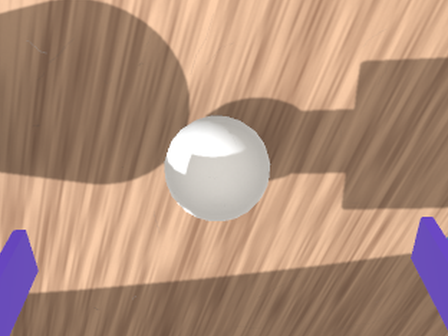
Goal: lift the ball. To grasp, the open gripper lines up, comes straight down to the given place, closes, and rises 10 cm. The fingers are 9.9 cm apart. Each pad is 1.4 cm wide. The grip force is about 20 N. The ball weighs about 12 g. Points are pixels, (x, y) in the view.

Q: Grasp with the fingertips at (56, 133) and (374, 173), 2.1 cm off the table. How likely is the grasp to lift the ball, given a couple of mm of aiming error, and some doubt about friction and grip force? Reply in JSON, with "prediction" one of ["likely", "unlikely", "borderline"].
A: {"prediction": "borderline"}
